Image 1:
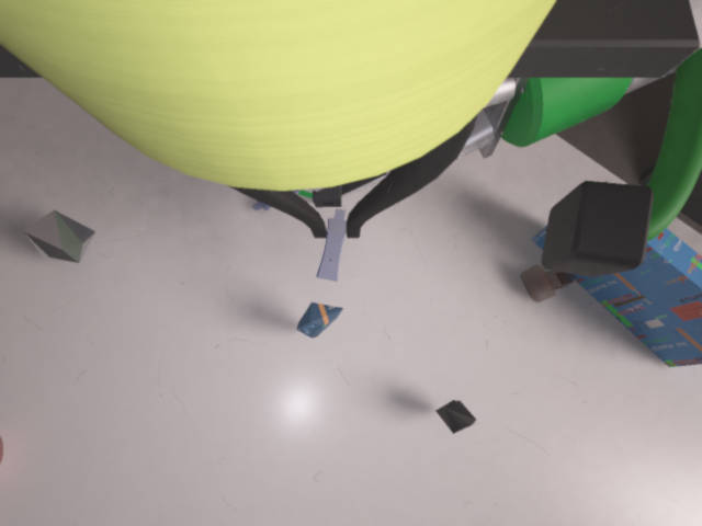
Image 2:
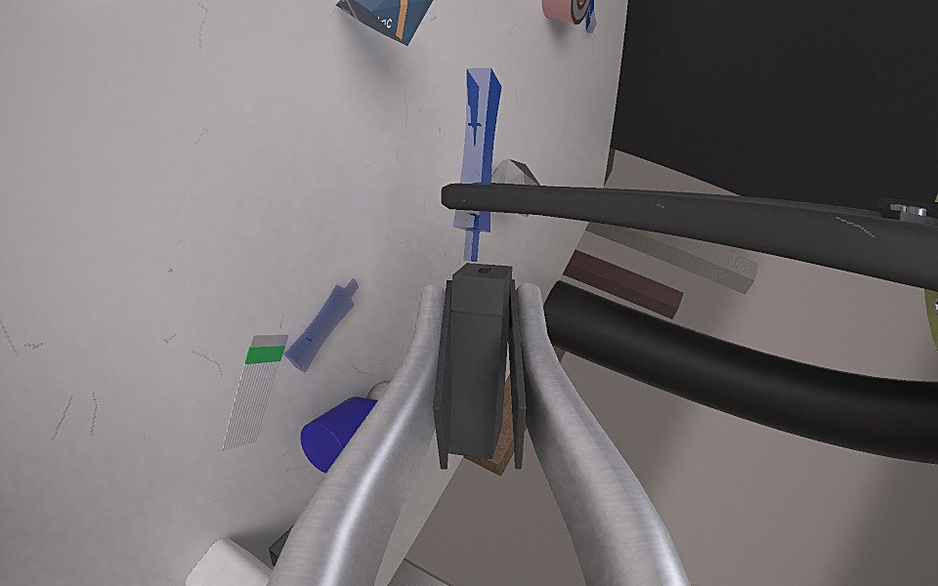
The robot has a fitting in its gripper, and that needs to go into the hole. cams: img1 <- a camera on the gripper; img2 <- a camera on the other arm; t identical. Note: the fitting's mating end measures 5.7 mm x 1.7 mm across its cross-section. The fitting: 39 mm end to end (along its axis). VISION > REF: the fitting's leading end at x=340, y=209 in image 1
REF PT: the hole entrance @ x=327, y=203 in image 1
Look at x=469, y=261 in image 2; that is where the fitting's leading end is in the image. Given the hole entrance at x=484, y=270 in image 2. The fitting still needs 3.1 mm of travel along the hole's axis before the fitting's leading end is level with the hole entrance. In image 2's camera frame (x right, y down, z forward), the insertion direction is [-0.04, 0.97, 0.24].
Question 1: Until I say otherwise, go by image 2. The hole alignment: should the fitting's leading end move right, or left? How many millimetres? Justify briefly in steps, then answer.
Tip at x=469, y=261, hole at x=484, y=270
Gap along the axis ≈ 3.1 mm
Pushed straight in, it lands at x=469, y=276
Its miss has a component of 14.5 px left
Scale that way ≈ 4.81 px/mm
Offset = 14.5 / 4.81 = 3.0 mm
Answer: 3.0 mm right

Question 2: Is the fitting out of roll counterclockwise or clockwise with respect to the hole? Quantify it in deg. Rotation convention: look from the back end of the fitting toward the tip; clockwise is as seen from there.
4 degrees clockwise

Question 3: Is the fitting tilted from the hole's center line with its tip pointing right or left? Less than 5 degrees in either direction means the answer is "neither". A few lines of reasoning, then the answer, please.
Tip at x=469, y=261
30 mm back along its center line: x=481, y=116
If it were straight, that would be at x=476, y=110
The difference has a component of 5.7 px right
At about 5.02 px/mm, that's 5.7 / 5.02 = 1.1 mm
Its back end leans asin(1.1 / 30) = 2° that way, so its tip points left
Answer: neither

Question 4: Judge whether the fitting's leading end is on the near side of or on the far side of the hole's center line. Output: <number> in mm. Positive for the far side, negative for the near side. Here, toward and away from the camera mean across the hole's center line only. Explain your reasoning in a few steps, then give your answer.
Image 2: tip at x=469, y=261, hole at x=484, y=270
Image 1: tip at x=340, y=209, hole at x=327, y=203
Let g be the gap along the axis, d the offset away from image 2's camera, and s the offset to the right in image 2
s ≈ -3.0 mm
In image 2 it looks 1.7 mm out along the axis: 0.98 g + 0.2 d = 1.7
In image 1 it looks 7.4 mm across the axis (right is positive): -0.95 d - 0.32 s = 7.4
Solving: g = 3.1 mm, d = -6.8 mm
Answer: -6.8

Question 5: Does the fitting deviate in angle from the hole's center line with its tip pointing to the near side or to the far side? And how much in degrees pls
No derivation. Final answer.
10 degrees to the near side

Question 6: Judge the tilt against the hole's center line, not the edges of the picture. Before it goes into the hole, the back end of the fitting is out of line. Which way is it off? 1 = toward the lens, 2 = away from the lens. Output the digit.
2
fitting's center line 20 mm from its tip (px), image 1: x=333, y=244
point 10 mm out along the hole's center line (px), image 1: x=327, y=221
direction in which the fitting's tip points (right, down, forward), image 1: [0.18, -0.97, 0.18]
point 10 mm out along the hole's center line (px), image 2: x=486, y=224
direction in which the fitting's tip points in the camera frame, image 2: [-0.08, 0.99, 0.06]
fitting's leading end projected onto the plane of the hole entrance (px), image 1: x=340, y=204
